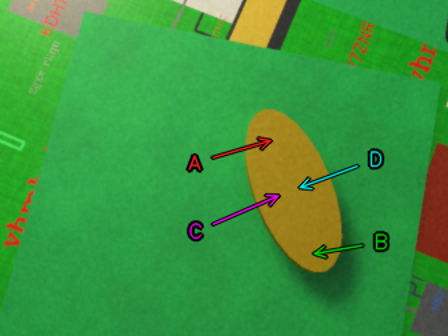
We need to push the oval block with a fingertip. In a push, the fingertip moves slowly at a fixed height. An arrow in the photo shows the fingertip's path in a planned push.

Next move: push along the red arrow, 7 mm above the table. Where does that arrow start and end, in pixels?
From [212, 157] to [270, 140]

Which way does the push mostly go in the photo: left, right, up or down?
right

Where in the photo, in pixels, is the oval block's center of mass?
[291, 190]

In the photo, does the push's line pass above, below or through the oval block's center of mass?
Above it

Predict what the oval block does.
It slides, and turns clockwise by about 20° (seen from above).
